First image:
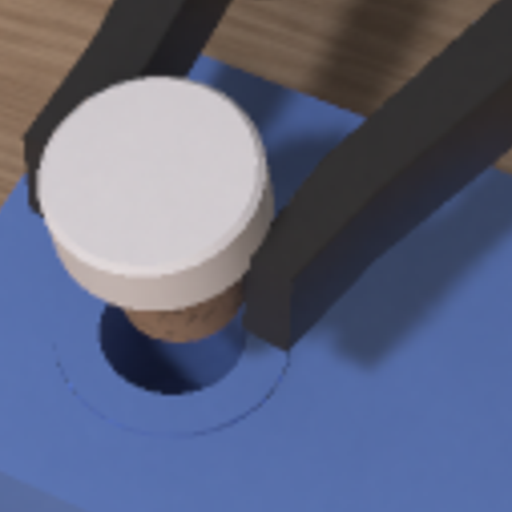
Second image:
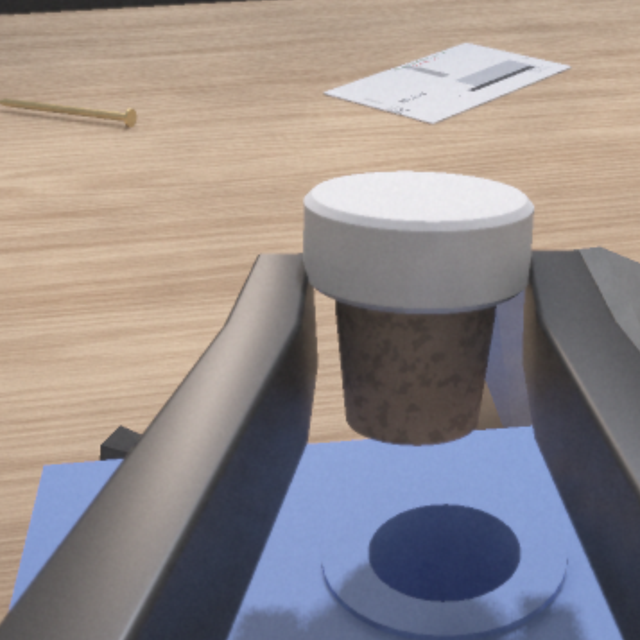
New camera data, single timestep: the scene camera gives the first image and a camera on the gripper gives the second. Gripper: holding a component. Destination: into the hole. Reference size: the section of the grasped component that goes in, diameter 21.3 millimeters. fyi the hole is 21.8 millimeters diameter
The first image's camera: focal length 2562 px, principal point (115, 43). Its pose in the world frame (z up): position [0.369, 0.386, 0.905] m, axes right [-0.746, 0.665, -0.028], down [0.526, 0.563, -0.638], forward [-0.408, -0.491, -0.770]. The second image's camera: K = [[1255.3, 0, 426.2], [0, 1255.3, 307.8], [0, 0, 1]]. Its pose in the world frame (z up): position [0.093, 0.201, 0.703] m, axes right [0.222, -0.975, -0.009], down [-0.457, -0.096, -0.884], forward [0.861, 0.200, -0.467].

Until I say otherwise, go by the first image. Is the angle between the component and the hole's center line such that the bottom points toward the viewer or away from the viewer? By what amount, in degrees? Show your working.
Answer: Bottom at (183, 283)
30 mm back along its center line: (151, 175)
If it were straight, that would be at (181, 152)
The difference has a component of 20.6 px toward the viewer
At about 6.17 px/mm, that's 20.6 / 6.17 = 3.3 mm
Its upper end leans asin(3.3 / 30) = 6° that way, so its bottom points away from the viewer
Answer: 6 degrees away
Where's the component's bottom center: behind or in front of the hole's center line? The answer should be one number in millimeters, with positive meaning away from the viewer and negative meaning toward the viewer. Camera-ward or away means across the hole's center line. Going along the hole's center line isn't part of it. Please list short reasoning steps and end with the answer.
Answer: The first image: bottom at (183, 283), hole at (173, 331)
The second image: bottom at (412, 418), hole at (444, 550)
Let g be the gap along the axis, d the offset away from the first image's camera, and s the offset to the right in the first image
s ≈ 1.6 mm
In the first image it looks 6.6 mm out along the axis: 0.55 g + 0.84 d = 6.6
In the second image it looks 17.8 mm out along the axis: 0.78 g - 0.51 d - 0.37 s = 17.8
Solving: g = 20.1 mm, d = -5.3 mm
Answer: -5.3
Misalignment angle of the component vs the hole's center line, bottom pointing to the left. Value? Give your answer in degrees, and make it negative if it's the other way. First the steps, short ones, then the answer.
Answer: Bottom at (183, 283)
30 mm back along its center line: (151, 175)
If it were straight, that would be at (181, 152)
The difference has a component of 30.1 px to the left
At about 7.71 px/mm, that's 30.1 / 7.71 = 3.9 mm
Its upper end leans asin(3.9 / 30) = 7° that way, so its bottom points to the right
Answer: -7
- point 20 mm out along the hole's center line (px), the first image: (171, 252)
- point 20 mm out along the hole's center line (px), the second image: (444, 432)
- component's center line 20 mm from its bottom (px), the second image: (416, 278)
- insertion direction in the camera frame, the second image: [0.01, 0.88, 0.47]
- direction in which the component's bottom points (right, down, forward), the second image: [-0.03, 0.95, 0.31]
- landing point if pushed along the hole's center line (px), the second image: (414, 535)
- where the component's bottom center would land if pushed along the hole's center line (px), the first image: (184, 361)
